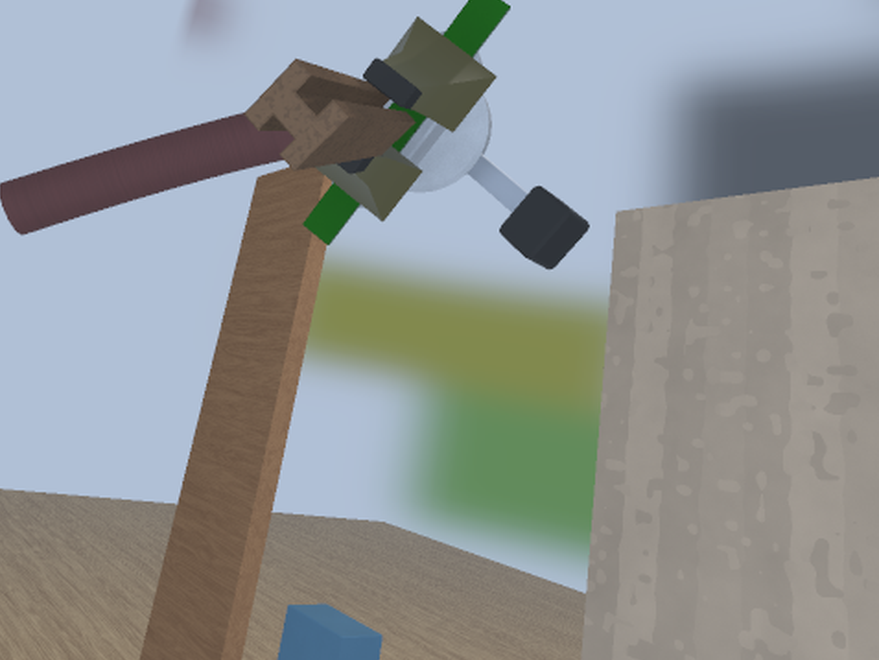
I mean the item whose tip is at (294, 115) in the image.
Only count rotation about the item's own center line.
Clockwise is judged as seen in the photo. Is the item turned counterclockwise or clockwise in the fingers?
Clockwise
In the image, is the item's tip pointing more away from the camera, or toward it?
Toward
